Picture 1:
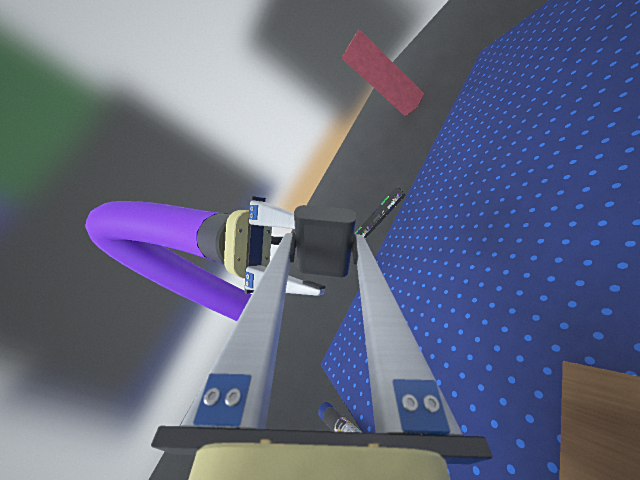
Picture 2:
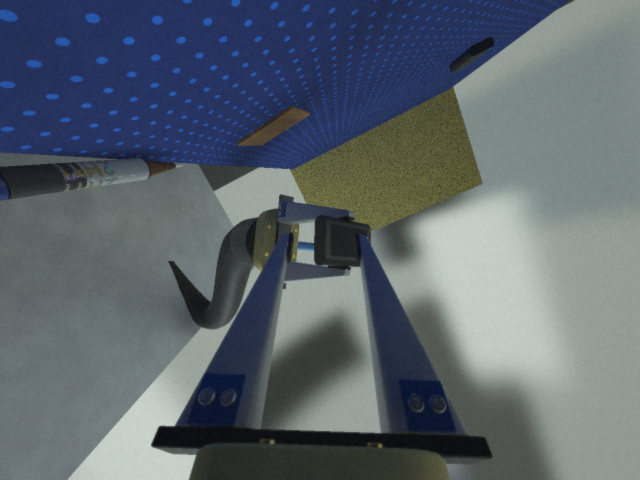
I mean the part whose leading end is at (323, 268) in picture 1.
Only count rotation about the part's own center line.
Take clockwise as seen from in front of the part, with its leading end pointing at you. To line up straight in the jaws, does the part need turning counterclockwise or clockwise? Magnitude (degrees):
clockwise, 6 degrees
